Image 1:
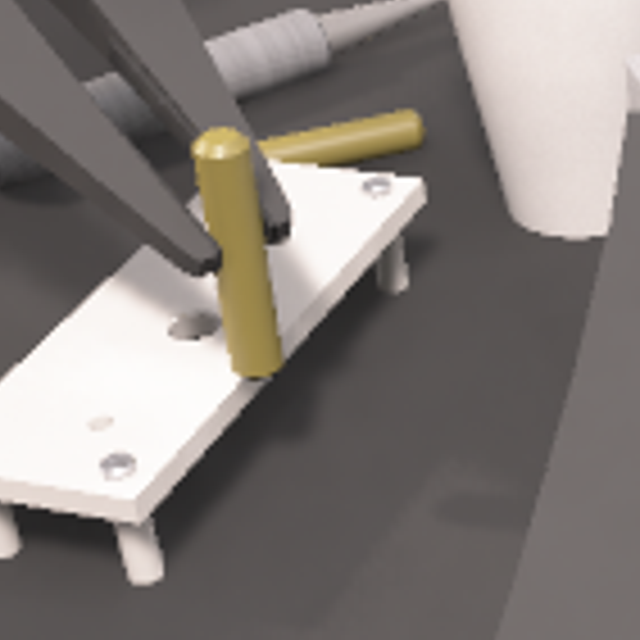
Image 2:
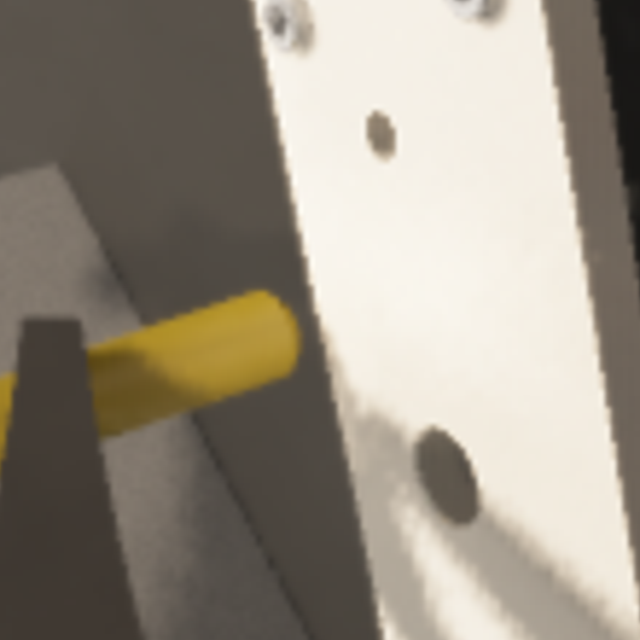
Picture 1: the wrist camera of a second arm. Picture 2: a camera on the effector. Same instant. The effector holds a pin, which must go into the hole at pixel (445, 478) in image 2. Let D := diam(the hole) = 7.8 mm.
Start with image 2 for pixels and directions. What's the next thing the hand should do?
Tilt the pin's rear end 2° to the near side, pivoting on its tip. Move the pin 15 mm toward the bottom of the picture and 14 mm to the near side. Then slide it straight in.
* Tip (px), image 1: (258, 371)
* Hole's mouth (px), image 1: (194, 326)
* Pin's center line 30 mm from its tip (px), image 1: (227, 182)
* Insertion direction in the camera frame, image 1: [0.05, 0.80, 0.60]
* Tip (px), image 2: (284, 329)
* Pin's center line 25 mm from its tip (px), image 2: (14, 422)
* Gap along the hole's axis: 2 mm
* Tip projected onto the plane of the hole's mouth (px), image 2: (302, 323)
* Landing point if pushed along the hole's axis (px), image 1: (260, 381)
